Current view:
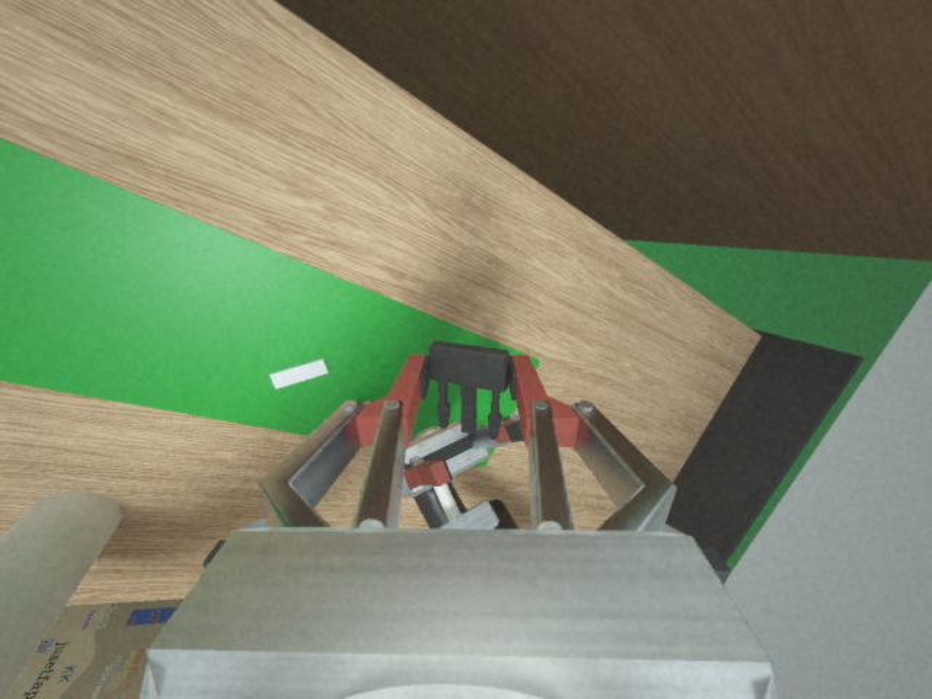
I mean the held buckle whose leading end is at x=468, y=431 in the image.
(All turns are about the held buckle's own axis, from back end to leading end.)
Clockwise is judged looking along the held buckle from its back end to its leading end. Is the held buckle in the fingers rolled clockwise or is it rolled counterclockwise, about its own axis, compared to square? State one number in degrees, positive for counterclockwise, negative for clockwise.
-18
